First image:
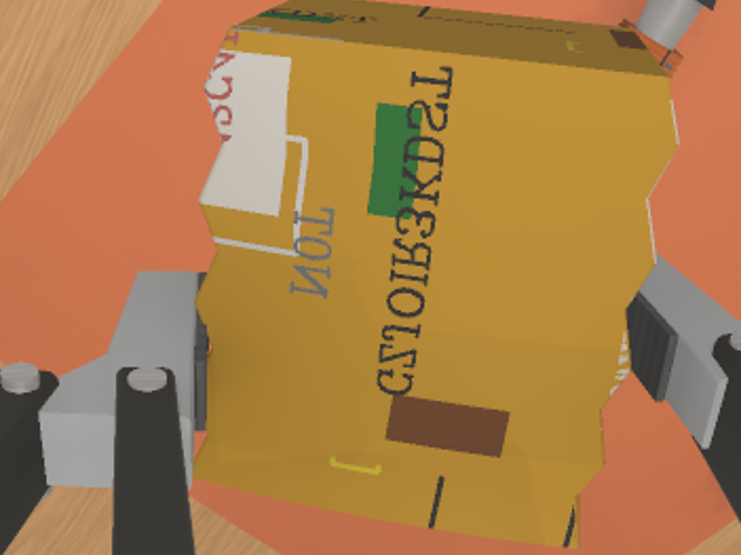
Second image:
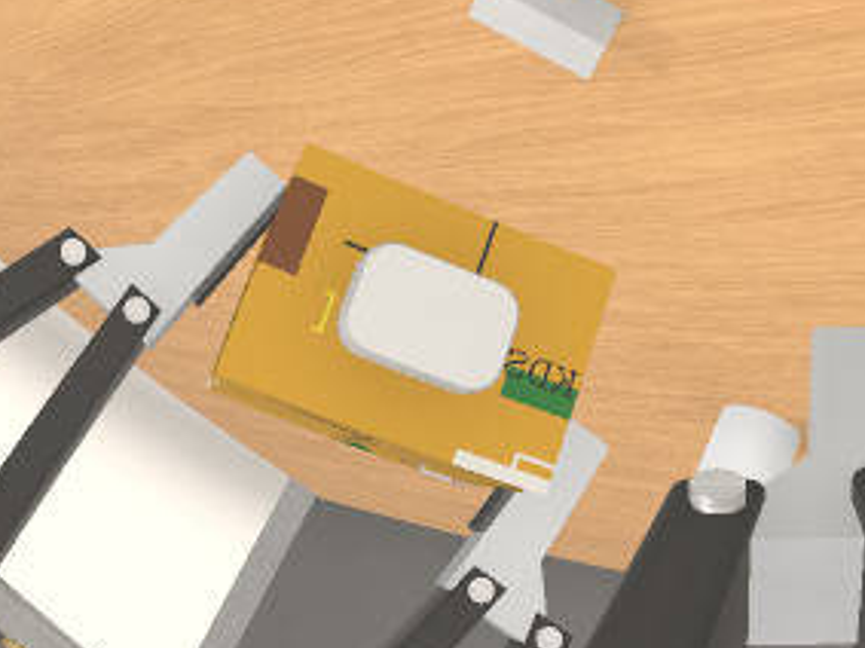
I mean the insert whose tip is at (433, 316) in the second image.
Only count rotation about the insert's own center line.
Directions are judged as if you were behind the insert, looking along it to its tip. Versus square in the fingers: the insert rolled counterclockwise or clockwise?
Clockwise

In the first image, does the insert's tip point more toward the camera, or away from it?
Away
